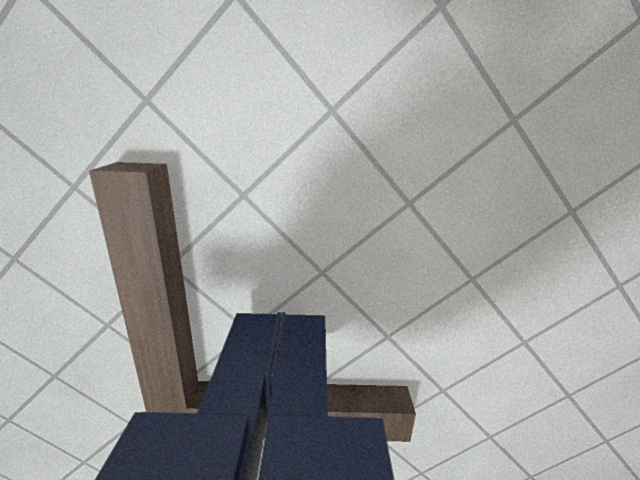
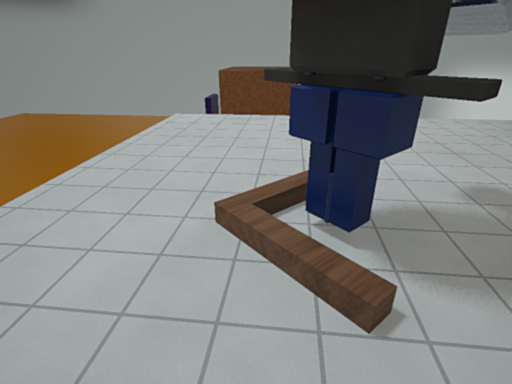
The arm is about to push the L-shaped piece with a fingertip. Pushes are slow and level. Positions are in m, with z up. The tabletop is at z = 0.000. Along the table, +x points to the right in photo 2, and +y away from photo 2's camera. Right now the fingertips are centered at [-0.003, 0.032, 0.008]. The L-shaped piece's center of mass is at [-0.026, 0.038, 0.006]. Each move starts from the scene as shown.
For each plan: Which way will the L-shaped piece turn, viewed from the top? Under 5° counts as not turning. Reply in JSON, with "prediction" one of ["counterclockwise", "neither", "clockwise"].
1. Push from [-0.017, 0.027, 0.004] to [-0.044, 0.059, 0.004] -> {"prediction": "neither"}
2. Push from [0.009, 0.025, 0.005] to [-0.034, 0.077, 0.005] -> {"prediction": "counterclockwise"}
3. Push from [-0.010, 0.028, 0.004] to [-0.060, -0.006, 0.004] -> {"prediction": "clockwise"}
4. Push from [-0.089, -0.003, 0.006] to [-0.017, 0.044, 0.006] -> {"prediction": "neither"}
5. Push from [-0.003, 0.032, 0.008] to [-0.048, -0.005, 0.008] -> {"prediction": "clockwise"}
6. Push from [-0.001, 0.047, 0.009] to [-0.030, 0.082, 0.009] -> {"prediction": "counterclockwise"}
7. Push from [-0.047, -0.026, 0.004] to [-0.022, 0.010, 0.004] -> {"prediction": "counterclockwise"}
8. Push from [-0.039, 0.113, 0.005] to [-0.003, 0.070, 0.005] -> {"prediction": "clockwise"}
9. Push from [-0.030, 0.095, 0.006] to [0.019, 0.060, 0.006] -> {"prediction": "clockwise"}
